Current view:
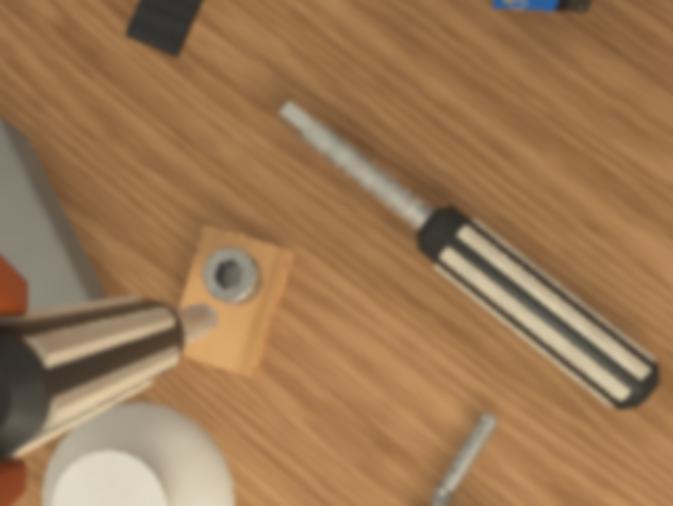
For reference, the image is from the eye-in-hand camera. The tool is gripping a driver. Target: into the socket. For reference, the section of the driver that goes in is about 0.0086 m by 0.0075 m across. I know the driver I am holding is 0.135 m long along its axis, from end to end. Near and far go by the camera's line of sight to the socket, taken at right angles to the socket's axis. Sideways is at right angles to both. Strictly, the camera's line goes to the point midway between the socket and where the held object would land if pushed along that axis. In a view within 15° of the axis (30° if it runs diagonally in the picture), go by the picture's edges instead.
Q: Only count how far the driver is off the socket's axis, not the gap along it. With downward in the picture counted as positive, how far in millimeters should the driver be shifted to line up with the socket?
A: -14 mm

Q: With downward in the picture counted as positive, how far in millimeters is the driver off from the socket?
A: +14 mm

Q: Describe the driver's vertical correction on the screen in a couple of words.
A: Move it up

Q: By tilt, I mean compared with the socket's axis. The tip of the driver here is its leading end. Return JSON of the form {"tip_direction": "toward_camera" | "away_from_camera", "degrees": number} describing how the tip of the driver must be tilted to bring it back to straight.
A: {"tip_direction": "toward_camera", "degrees": 7}

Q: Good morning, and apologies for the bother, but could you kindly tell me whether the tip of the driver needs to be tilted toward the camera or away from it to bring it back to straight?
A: Toward

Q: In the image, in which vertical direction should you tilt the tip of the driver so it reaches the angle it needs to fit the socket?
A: Down

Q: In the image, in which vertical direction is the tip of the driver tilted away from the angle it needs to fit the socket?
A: Up

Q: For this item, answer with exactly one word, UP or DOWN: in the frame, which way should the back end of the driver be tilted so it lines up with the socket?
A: UP

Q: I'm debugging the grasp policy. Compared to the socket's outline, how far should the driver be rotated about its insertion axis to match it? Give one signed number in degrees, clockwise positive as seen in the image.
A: 17°

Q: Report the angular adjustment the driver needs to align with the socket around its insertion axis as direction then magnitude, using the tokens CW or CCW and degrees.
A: CW 17

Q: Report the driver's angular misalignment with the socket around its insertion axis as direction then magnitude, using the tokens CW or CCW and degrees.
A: CCW 17
